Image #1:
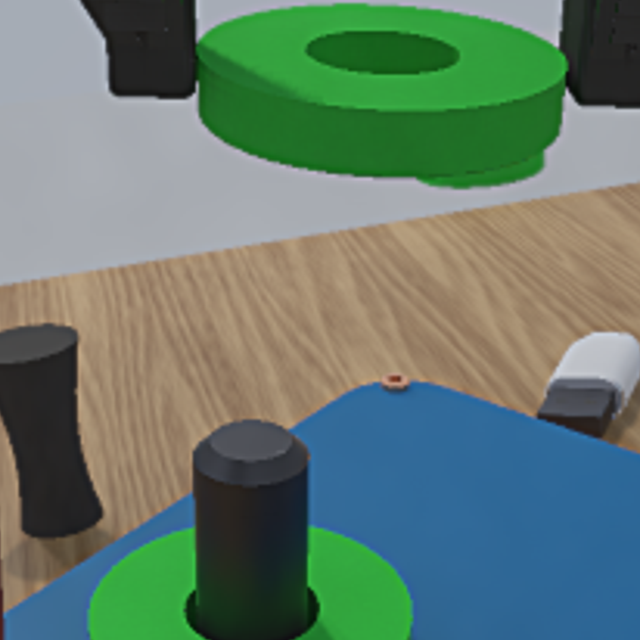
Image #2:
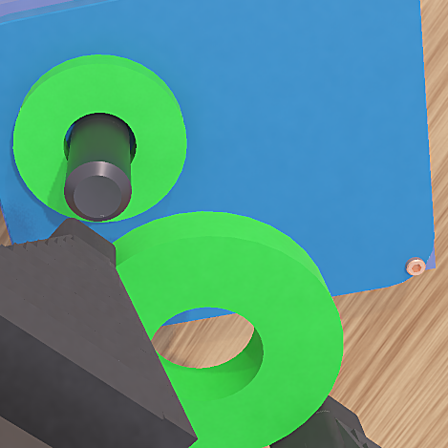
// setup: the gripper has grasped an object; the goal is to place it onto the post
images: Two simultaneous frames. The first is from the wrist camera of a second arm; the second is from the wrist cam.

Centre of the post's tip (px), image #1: [251, 439]
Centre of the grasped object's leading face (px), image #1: [380, 115]
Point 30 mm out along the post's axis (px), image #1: [249, 187]
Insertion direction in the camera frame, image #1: [-0.06, 0.86, 0.51]
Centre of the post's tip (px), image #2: [97, 196]
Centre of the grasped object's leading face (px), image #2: [200, 324]
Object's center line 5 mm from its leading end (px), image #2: [204, 346]
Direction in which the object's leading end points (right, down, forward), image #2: [0.00, -0.36, 0.93]
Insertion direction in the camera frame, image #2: [0.00, -0.36, 0.93]
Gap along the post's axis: 35 mm
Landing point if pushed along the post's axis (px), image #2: [180, 208]
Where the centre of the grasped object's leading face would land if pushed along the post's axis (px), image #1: [369, 403]

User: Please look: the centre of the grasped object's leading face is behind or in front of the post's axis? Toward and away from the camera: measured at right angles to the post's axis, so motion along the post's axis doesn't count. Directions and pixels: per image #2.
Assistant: Behind

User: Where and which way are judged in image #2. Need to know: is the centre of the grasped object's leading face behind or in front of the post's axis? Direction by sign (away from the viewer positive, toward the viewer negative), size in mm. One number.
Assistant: 4

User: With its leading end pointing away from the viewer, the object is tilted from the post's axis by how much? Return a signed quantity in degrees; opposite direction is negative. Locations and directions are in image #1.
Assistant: 0
